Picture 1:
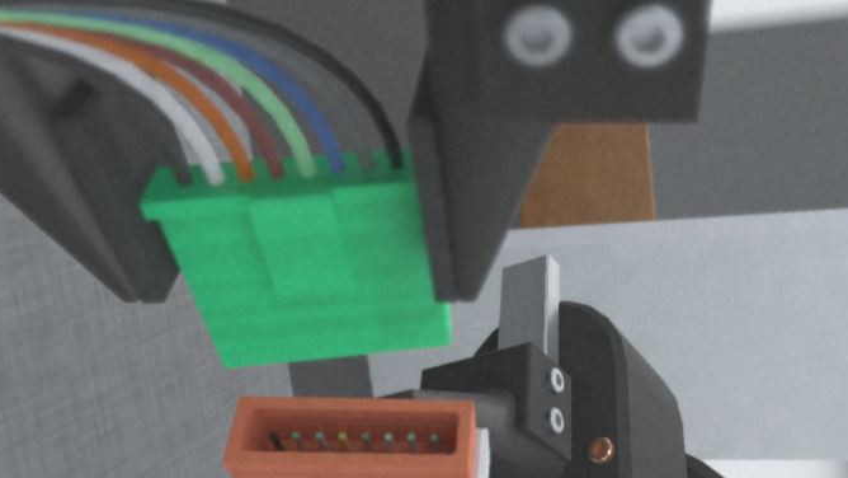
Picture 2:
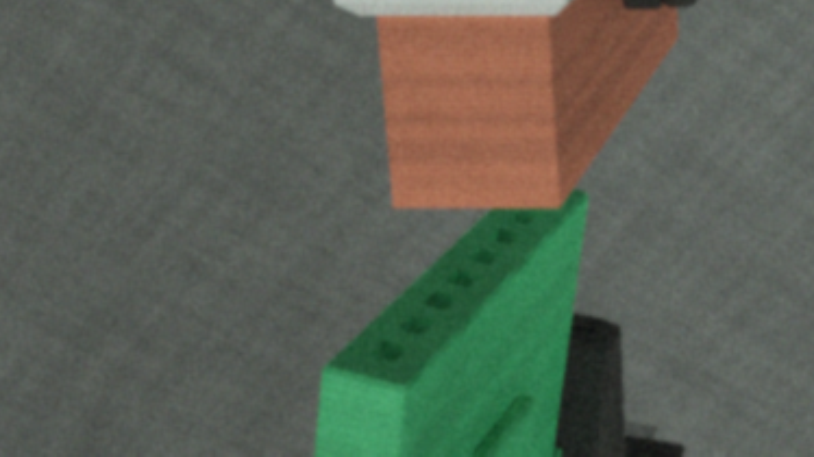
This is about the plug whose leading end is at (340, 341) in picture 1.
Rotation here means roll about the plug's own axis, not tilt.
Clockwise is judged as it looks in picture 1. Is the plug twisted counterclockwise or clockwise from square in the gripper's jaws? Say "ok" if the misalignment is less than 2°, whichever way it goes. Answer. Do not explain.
Counterclockwise
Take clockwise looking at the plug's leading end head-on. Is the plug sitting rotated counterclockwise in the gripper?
No
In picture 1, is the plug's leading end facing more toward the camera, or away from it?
Away
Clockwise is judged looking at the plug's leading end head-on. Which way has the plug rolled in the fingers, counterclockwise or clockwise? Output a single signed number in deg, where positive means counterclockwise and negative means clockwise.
-8
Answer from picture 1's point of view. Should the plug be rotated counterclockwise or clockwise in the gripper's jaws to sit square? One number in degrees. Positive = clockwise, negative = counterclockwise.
8
